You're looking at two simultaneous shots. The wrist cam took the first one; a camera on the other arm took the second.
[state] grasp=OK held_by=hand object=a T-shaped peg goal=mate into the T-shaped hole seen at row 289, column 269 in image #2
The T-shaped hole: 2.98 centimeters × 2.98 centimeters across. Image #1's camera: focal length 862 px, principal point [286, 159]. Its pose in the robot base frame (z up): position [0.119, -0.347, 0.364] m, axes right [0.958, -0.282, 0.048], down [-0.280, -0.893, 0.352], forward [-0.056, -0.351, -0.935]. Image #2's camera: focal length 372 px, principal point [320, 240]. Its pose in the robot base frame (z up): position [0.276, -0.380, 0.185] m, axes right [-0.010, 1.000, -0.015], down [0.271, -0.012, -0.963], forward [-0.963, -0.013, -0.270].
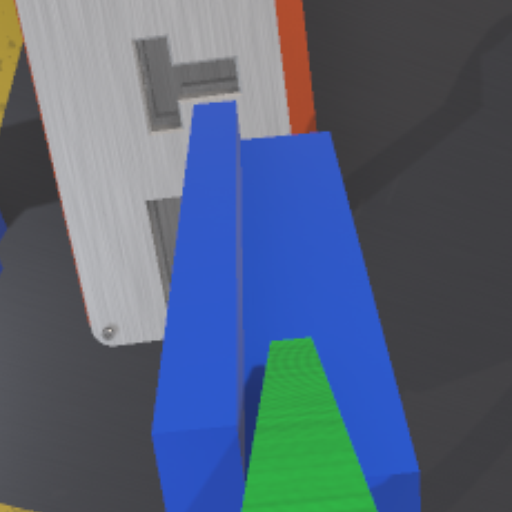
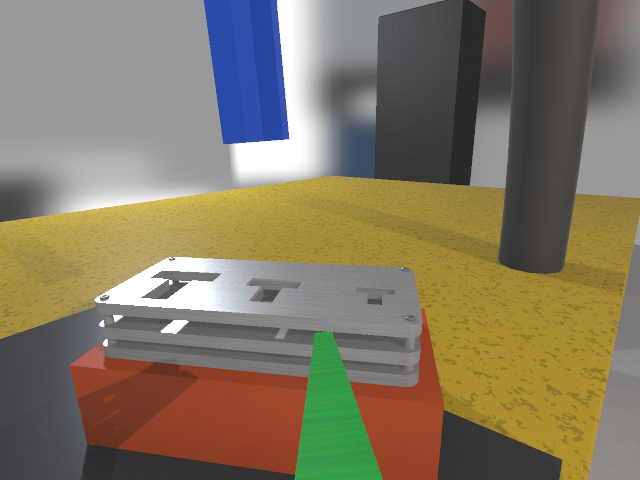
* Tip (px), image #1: [266, 158]
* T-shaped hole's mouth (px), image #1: [190, 82]
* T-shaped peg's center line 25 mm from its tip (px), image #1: [270, 209]
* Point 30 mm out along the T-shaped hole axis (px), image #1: [184, 110]
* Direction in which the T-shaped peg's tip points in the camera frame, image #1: [-0.05, -0.41, 0.91]
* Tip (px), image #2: [248, 142]
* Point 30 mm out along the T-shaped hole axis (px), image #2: [266, 238]
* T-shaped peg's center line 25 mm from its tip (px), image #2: [241, 82]
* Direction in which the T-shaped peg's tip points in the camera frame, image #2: [0.07, 0.96, 0.26]
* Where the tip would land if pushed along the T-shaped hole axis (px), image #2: [259, 307]
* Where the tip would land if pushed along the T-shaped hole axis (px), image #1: [259, 68]
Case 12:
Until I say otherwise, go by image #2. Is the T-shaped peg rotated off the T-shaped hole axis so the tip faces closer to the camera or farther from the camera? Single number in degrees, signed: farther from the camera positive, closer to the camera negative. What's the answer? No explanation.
-1
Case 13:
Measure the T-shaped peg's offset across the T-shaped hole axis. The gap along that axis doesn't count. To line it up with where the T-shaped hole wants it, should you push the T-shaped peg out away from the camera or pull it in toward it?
Push out
